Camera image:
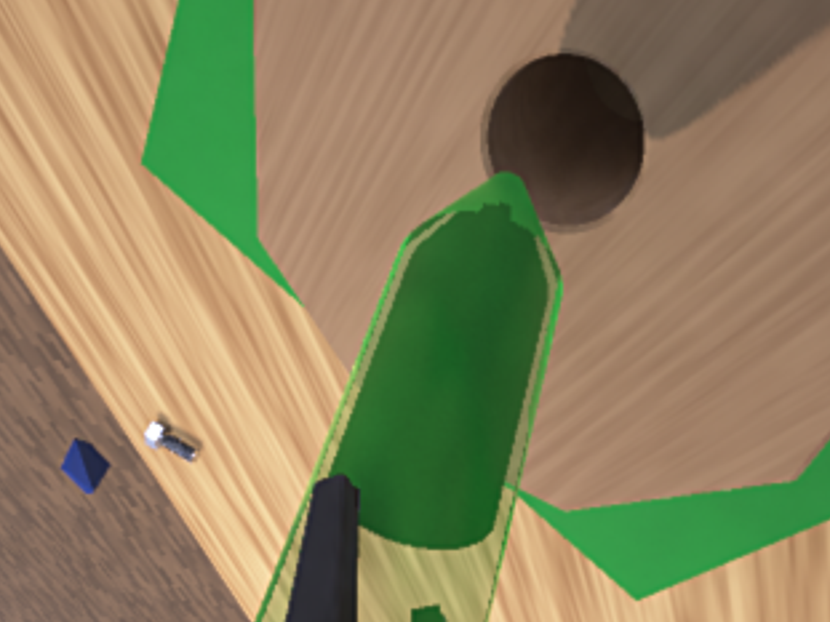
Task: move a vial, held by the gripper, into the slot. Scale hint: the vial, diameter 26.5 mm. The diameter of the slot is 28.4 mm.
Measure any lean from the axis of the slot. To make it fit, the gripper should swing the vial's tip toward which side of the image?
Right

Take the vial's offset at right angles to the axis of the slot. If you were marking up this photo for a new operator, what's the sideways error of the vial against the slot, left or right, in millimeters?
Left, 4.9 mm

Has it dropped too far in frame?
Yes

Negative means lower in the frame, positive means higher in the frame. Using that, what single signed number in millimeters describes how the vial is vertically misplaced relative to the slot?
-3.9 mm

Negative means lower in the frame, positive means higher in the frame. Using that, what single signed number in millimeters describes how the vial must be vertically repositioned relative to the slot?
+3.9 mm

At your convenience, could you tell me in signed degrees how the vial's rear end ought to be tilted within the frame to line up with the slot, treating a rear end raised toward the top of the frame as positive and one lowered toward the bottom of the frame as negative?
+10°
